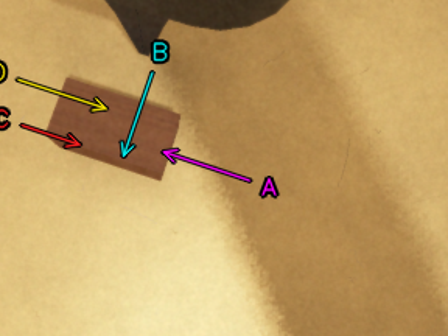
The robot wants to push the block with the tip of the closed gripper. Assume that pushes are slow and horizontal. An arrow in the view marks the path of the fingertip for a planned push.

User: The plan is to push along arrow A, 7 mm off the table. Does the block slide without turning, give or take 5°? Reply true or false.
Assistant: true
